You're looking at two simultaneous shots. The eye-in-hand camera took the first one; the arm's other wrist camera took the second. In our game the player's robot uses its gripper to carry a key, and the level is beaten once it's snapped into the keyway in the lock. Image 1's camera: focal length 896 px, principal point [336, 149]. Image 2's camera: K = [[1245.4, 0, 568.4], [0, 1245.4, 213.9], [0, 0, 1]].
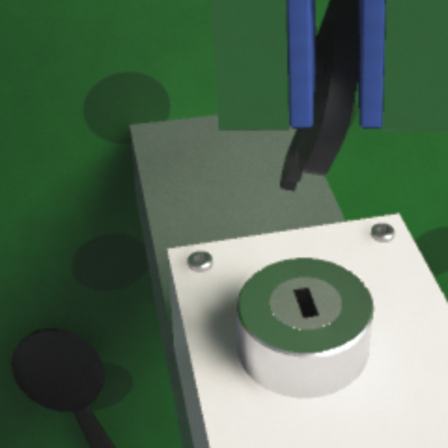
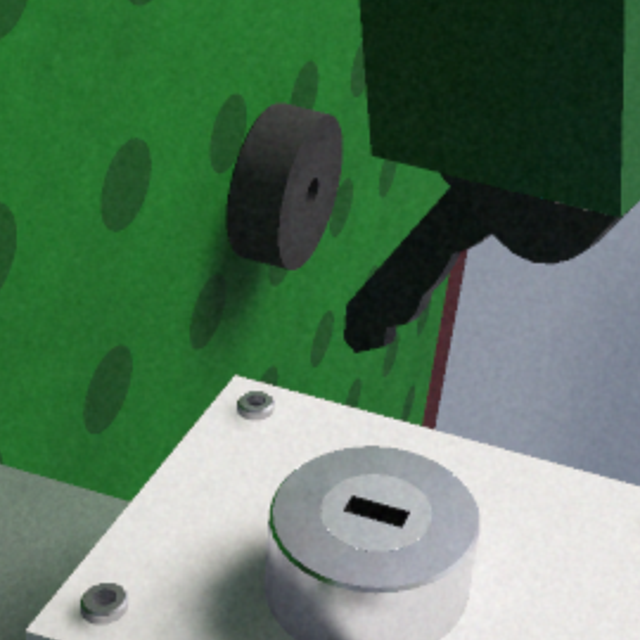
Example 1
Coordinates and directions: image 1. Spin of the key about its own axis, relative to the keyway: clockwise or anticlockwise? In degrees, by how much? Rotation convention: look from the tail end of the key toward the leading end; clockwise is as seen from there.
17° clockwise
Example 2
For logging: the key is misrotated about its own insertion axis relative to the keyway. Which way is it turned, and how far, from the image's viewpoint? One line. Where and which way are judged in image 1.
clockwise 17 degrees
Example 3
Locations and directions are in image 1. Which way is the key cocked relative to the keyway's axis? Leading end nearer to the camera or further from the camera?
Further
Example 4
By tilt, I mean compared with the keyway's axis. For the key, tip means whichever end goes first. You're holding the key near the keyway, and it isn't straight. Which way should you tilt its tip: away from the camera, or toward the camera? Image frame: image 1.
toward
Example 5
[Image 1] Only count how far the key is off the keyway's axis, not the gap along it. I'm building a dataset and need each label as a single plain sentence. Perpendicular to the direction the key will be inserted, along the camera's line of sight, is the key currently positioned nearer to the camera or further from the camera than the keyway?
It is positioned further from the camera.
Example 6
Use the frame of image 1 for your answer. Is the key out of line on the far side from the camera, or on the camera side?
On the far side from the camera, 2.3 mm.
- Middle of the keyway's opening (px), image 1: [305, 302]
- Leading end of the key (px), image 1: [286, 182]
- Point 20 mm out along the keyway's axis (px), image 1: [310, 209]
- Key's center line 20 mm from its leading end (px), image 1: [312, 123]
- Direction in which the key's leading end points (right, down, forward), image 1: [-0.22, 0.43, 0.88]
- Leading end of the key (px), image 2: [355, 343]
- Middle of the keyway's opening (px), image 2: [376, 511]
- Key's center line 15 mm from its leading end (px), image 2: [443, 245]
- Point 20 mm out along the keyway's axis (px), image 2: [394, 361]
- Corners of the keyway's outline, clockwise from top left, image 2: [351, 495], [410, 512], [402, 528], [342, 511]
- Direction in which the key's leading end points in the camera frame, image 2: [-0.62, 0.65, 0.44]
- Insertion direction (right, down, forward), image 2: [-0.16, 0.87, 0.47]
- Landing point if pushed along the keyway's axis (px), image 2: [337, 521]
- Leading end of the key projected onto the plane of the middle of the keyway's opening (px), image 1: [283, 291]
